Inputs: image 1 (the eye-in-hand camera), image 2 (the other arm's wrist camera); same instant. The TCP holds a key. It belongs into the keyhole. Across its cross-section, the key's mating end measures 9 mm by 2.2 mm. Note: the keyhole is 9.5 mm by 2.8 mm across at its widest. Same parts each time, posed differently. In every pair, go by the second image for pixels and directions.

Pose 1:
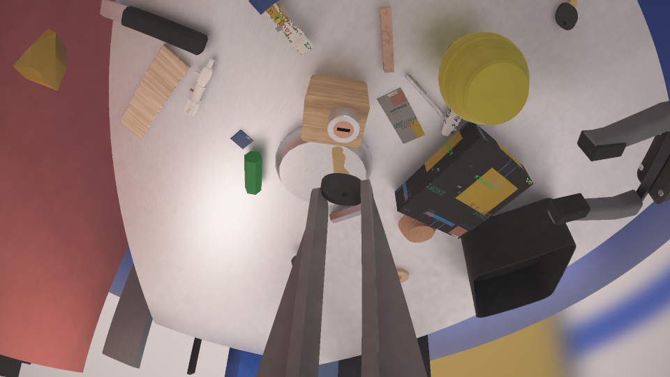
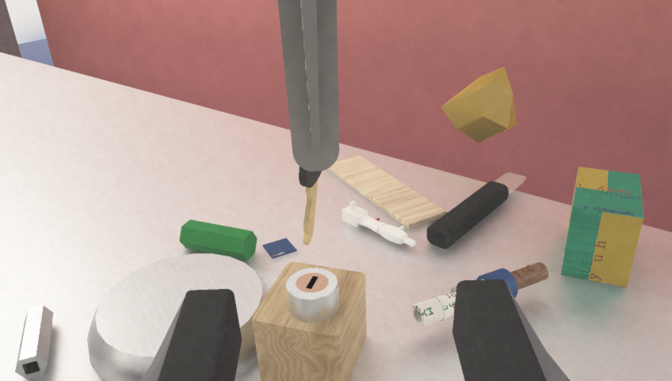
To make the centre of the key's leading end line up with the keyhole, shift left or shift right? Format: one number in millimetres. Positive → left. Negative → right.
-1.1
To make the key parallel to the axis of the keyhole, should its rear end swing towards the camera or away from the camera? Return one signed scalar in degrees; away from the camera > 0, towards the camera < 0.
7
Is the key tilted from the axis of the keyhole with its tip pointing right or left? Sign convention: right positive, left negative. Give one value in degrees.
-7
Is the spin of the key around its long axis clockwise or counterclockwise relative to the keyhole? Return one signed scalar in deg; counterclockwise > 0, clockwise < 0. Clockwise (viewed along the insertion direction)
-1
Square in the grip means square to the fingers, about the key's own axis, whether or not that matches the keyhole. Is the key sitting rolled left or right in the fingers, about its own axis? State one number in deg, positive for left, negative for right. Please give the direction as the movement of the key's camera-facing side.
24
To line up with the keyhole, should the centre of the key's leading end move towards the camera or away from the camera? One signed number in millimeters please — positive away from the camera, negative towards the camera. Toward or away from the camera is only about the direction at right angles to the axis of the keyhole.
-3.5
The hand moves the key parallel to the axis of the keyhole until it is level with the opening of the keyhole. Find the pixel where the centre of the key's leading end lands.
(309,278)

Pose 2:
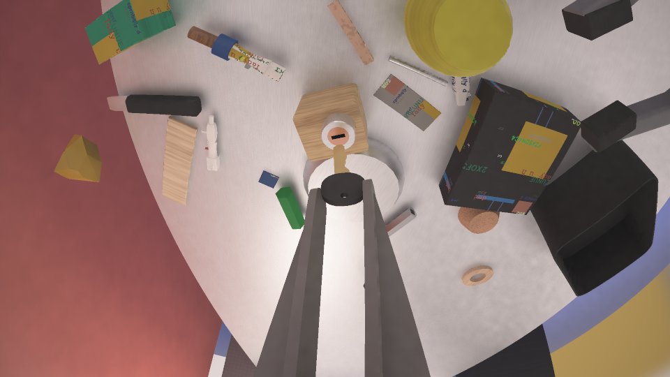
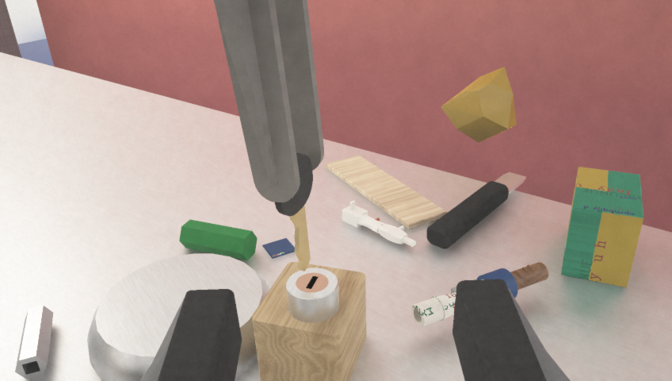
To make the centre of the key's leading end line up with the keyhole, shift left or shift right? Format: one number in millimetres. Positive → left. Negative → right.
-3.2
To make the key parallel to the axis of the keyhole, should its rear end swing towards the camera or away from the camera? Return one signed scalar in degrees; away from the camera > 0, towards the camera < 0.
6
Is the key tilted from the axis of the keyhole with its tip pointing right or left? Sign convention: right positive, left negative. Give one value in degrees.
2
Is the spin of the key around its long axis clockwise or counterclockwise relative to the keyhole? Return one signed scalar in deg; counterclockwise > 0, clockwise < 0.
-10
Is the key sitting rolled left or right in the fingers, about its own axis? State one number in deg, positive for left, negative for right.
10
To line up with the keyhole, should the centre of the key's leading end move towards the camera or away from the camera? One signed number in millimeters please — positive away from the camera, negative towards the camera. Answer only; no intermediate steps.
-0.7
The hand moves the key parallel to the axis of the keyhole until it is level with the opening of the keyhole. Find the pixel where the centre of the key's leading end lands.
(304,282)

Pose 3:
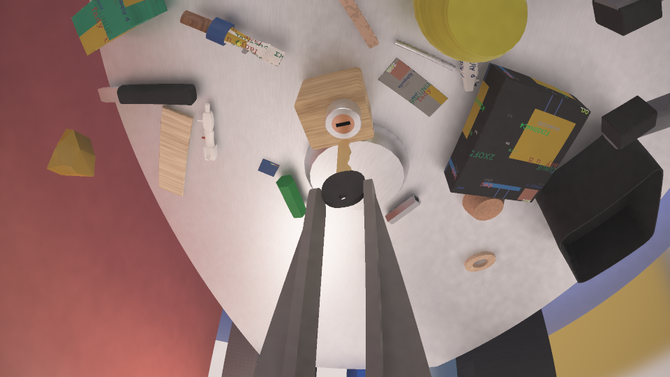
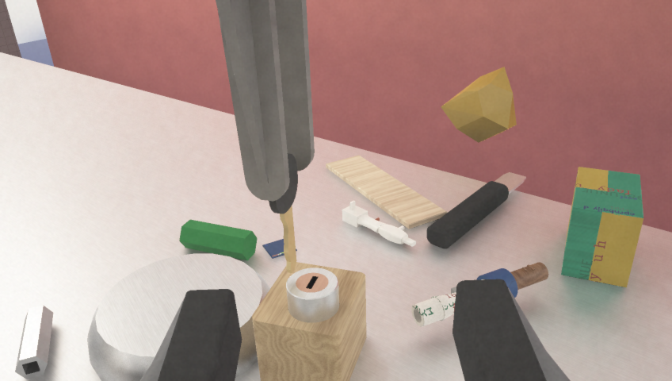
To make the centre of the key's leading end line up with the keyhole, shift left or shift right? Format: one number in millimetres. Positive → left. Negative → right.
-9.1
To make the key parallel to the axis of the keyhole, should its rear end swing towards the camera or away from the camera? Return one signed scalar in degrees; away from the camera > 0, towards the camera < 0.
0
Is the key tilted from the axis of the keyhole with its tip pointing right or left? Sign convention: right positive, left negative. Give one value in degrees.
0
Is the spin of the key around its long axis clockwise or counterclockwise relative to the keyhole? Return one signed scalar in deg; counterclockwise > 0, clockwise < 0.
0
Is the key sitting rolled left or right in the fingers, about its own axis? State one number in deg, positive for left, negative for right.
0
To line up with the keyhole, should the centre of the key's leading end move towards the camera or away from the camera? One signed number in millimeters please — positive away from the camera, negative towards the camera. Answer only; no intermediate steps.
-5.2
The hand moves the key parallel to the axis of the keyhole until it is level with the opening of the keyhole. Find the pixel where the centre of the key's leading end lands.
(291,277)

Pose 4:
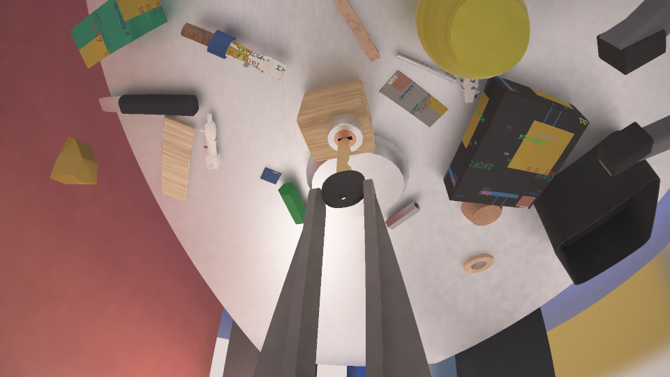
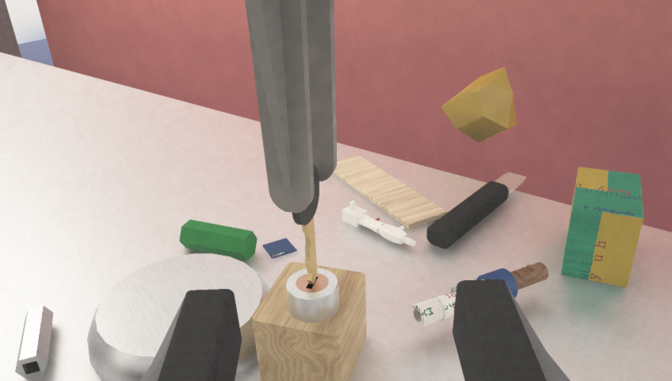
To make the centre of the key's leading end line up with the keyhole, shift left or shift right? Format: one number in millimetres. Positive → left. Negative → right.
0.0
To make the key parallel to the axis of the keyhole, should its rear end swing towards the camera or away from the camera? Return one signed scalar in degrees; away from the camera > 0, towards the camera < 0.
0
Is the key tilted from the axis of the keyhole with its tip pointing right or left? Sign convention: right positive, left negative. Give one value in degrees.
0
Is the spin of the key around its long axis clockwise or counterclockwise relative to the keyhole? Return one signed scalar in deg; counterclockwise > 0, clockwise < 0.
0
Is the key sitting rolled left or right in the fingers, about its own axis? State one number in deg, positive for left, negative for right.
0
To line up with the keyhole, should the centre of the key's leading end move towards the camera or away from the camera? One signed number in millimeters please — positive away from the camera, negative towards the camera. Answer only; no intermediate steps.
0.0
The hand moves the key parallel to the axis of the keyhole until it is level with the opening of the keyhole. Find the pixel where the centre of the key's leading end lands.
(312,282)
